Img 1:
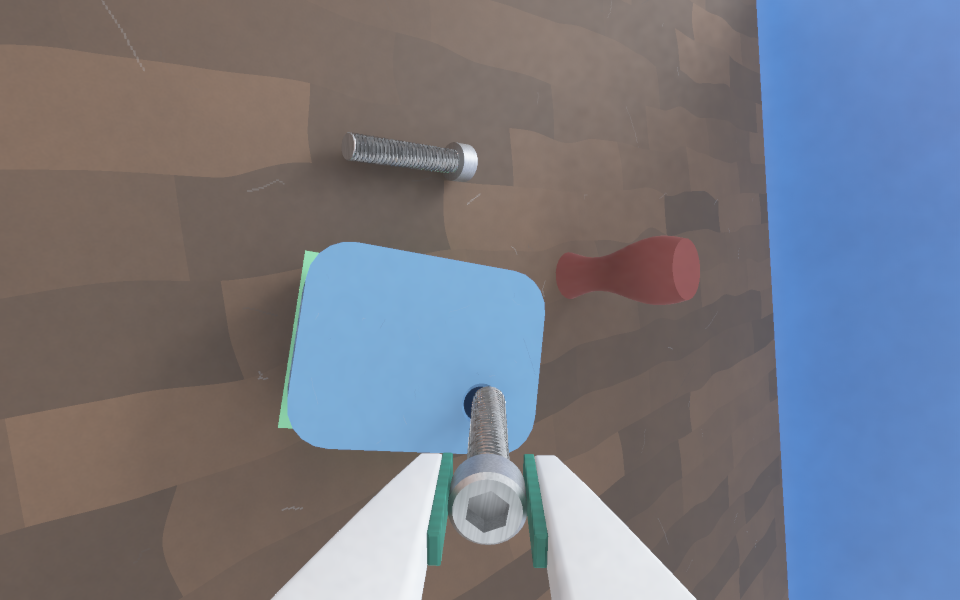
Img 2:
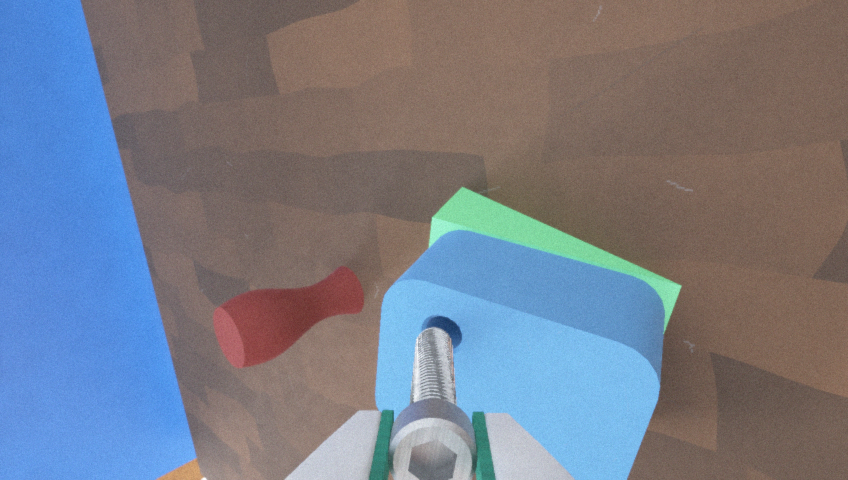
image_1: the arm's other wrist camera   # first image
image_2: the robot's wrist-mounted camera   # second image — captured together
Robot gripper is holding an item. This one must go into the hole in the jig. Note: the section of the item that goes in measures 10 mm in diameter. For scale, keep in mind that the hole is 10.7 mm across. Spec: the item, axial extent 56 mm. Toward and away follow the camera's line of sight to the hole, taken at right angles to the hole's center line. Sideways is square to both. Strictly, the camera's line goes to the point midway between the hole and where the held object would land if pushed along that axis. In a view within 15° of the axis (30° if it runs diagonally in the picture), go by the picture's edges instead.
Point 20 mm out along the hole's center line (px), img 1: (508, 413)
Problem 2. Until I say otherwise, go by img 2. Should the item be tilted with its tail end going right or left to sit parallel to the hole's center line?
Left
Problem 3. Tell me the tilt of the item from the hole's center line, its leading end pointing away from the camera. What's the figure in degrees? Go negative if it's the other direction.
24
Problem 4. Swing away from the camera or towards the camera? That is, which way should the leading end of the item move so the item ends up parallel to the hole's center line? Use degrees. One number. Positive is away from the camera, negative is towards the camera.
-24
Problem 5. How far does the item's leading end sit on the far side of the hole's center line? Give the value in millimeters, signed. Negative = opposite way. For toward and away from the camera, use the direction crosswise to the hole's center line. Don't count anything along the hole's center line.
2
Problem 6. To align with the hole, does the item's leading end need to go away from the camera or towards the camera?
Towards
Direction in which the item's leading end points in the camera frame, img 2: [0.02, -0.18, 0.98]
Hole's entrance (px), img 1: (481, 404)
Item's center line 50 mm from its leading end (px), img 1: (487, 494)
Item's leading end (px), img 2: (433, 343)
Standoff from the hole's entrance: 3 mm
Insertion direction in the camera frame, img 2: [0.40, -0.39, 0.83]
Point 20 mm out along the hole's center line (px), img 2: (412, 378)
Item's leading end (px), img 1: (488, 401)
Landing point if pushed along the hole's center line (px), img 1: (485, 399)
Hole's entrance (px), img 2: (442, 334)
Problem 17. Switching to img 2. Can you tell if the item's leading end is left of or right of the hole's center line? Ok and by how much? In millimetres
Left, 1 mm
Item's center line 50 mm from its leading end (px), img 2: (432, 444)
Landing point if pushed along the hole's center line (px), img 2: (438, 337)
